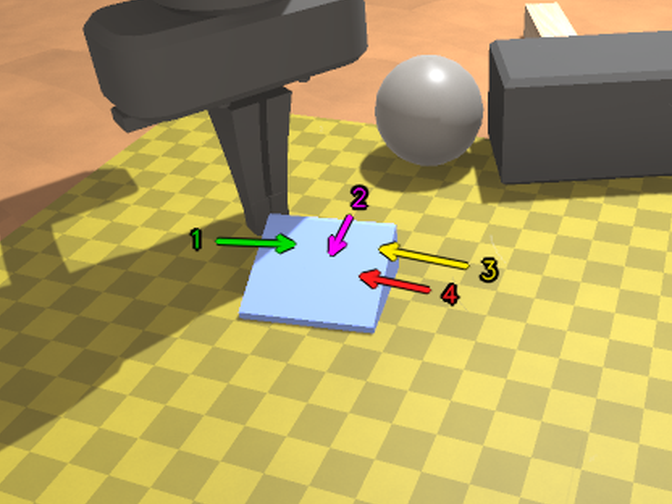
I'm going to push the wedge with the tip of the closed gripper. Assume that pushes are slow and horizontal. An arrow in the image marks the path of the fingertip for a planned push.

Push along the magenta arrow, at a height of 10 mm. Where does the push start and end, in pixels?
From [349, 217] to [331, 252]

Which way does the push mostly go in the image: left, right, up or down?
down

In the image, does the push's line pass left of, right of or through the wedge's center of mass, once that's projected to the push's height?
Through it

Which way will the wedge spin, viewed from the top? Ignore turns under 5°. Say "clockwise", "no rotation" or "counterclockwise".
no rotation
